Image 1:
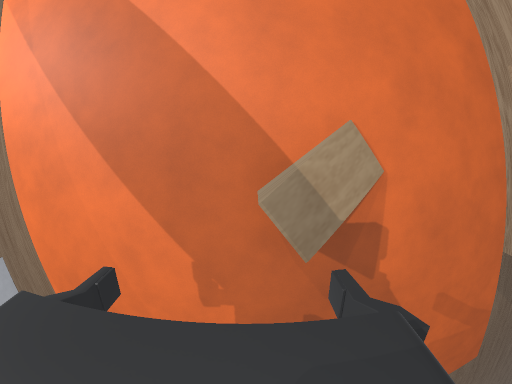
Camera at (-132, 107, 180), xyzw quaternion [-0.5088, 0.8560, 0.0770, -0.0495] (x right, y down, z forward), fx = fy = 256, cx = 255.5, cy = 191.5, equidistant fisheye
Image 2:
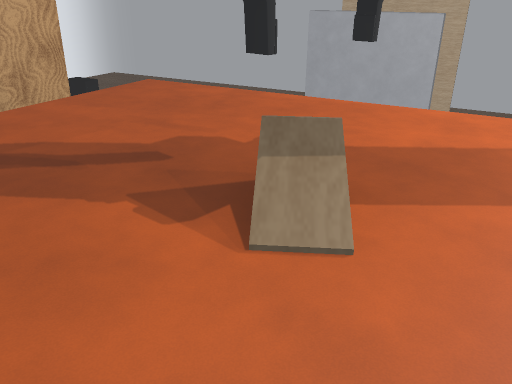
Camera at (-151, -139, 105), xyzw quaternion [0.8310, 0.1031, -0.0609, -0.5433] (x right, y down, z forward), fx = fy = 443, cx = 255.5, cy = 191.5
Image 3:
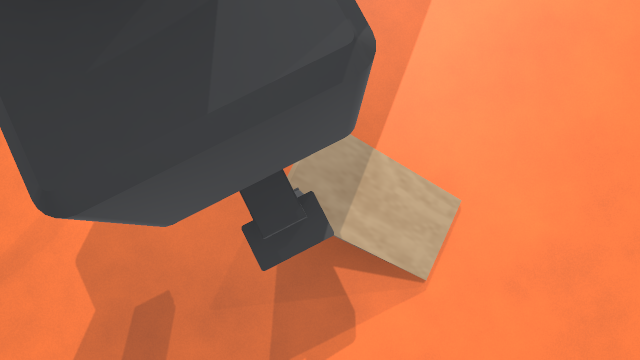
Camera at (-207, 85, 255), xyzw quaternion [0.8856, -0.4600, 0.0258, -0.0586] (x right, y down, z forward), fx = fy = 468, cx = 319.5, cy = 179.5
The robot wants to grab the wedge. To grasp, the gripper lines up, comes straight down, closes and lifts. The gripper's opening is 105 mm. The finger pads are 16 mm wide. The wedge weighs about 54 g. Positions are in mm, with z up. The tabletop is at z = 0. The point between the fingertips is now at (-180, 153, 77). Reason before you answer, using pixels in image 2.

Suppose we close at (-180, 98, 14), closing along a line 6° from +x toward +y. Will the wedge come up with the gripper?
Open fingertips: (212, 165) and (396, 176)
Their height above the table: 14 mm
Way in: clear.
The fingers overlap it by 23 mm from their tips.
Width at the pads: 47 mm
Once gripped, the pads press on it head-on.
Weight: about 54 g
Center of mass: (300, 178), 11 mm horizontally from the middle of where it's gripped
The pads can hold that.
Answer: Yes
